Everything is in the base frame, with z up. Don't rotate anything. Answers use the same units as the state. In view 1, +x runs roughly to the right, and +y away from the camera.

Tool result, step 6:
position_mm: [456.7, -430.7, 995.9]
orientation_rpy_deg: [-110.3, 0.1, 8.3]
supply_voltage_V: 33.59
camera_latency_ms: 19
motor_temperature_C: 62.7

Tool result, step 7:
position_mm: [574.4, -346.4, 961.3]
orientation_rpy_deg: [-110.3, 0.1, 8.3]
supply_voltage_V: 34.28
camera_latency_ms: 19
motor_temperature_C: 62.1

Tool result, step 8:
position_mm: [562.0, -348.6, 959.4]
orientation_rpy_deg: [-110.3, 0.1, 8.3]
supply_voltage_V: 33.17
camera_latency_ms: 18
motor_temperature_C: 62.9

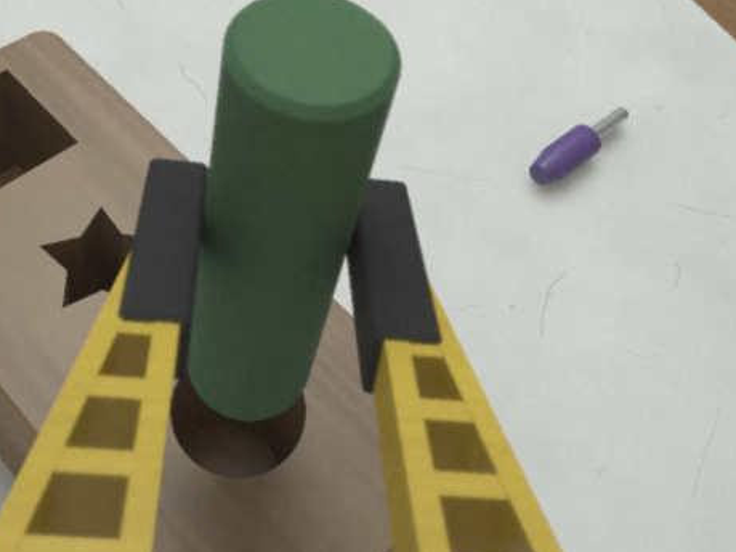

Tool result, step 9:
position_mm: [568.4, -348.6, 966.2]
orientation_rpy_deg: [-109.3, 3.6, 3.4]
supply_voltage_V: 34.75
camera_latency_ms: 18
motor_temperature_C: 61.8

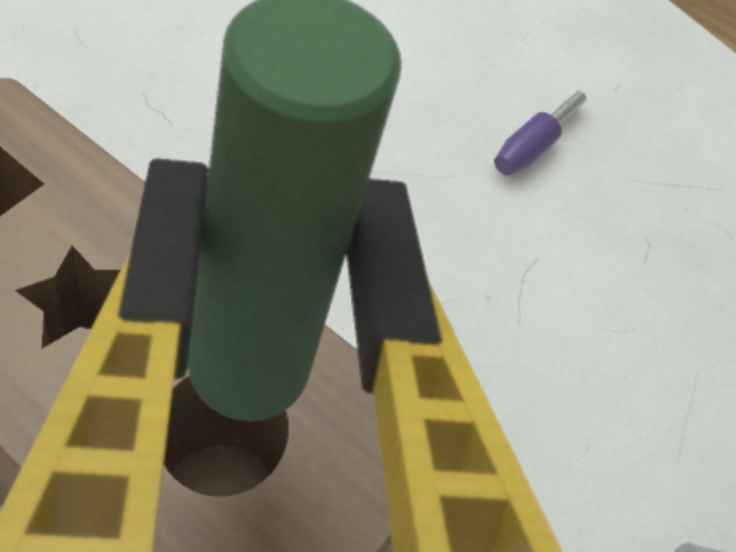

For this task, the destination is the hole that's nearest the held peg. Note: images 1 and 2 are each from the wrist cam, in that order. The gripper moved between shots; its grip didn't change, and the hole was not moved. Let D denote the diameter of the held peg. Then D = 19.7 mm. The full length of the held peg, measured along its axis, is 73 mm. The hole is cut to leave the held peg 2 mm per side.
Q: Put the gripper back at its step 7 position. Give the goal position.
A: [574.4, -346.4, 961.3]
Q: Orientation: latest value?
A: [-109.3, 3.6, 3.4]
